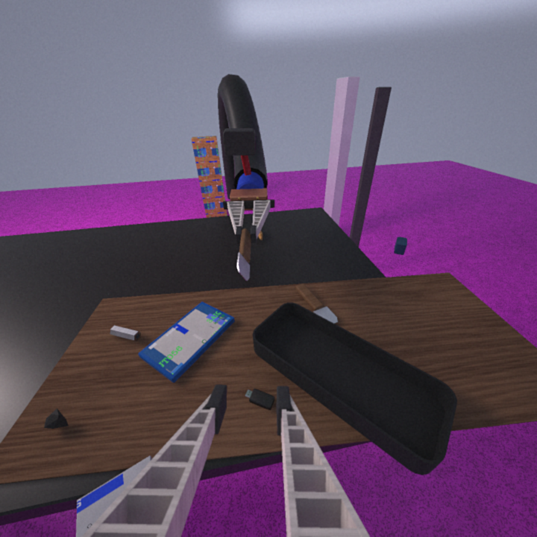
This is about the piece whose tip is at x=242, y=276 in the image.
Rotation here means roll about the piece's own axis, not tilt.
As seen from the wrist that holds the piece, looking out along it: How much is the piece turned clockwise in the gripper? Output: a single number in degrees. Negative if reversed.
27
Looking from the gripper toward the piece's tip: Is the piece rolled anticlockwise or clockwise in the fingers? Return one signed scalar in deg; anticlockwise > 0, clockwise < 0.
-27
